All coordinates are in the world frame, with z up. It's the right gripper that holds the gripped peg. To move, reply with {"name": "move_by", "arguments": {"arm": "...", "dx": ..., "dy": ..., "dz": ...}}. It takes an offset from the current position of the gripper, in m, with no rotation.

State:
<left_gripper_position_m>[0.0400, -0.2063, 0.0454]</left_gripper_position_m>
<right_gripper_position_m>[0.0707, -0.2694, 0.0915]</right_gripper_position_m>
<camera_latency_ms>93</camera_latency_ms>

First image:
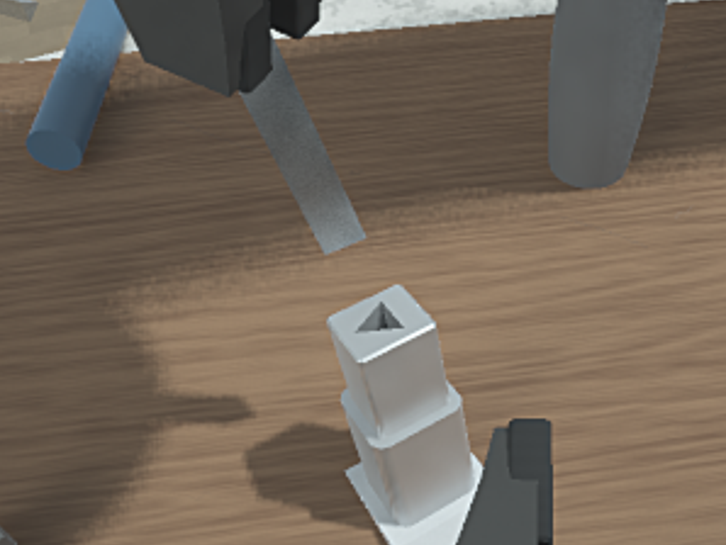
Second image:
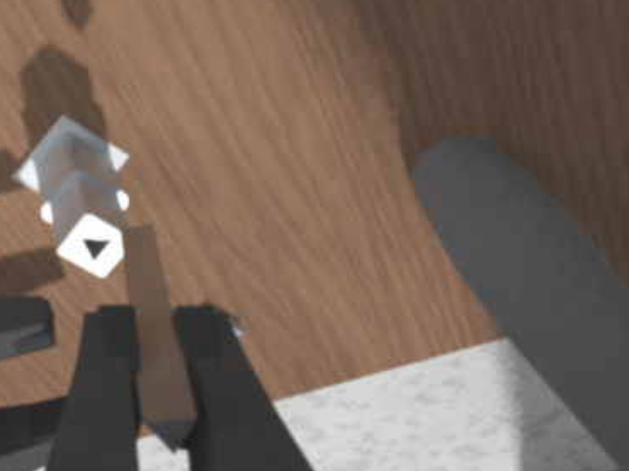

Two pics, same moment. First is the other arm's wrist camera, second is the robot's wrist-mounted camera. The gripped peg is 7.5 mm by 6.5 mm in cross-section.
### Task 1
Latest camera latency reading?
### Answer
93 ms

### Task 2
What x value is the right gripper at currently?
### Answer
0.0707 m
